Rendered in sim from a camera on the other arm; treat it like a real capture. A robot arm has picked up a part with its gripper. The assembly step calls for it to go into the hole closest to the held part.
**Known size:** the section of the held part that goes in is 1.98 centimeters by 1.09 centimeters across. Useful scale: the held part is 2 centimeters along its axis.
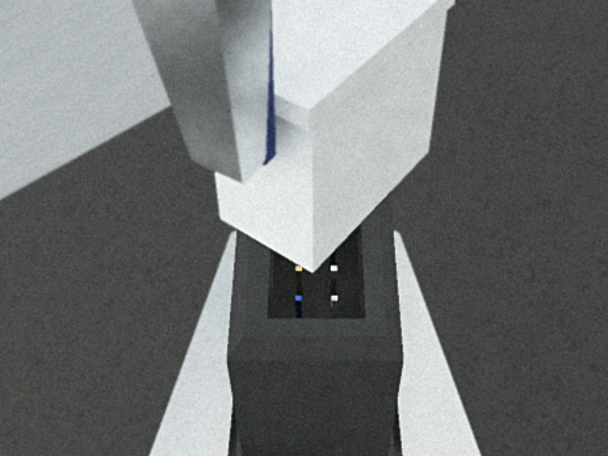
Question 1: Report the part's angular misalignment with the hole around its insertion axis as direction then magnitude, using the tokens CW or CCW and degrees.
CW 36.8
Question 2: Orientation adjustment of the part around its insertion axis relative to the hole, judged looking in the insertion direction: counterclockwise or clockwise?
counterclockwise
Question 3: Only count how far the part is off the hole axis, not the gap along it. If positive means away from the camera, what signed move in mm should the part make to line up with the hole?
+6 mm
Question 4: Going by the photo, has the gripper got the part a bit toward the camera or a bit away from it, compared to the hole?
A bit toward the camera, 6 mm.
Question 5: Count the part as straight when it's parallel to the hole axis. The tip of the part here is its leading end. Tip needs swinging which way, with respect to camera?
Away from the camera.
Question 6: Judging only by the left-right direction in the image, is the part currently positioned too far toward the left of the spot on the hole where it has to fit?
No
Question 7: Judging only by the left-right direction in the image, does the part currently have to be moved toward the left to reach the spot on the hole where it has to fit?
Yes
